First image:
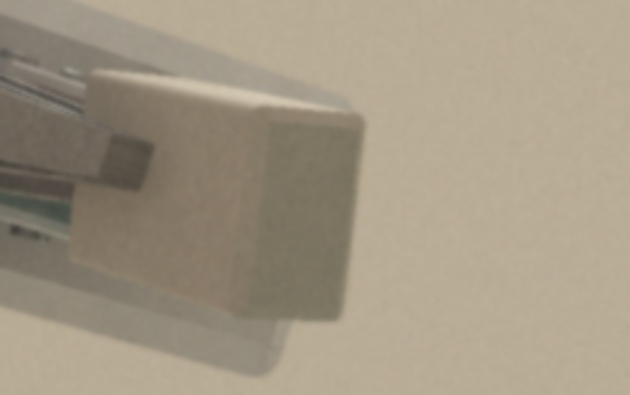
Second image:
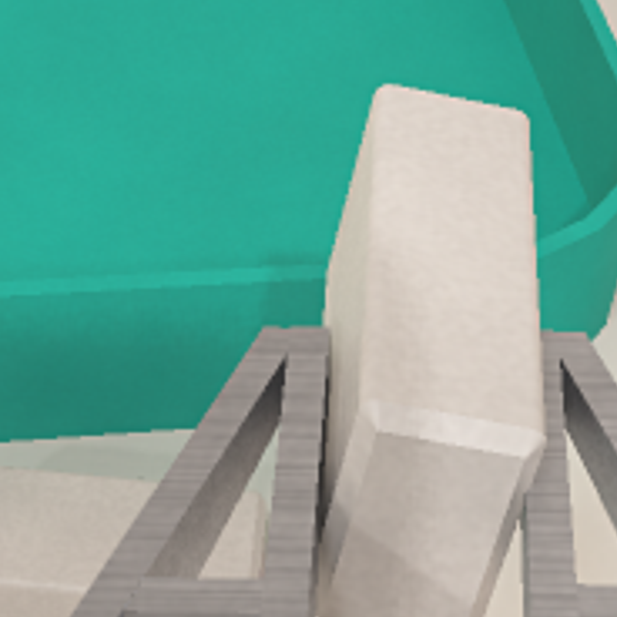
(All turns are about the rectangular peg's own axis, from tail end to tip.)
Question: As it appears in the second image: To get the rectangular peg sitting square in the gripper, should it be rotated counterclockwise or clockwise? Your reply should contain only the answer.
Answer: counterclockwise
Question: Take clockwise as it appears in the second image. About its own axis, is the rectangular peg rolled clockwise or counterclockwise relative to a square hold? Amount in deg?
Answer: clockwise, 13°
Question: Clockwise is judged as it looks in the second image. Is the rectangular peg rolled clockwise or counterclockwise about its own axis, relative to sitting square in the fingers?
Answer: clockwise
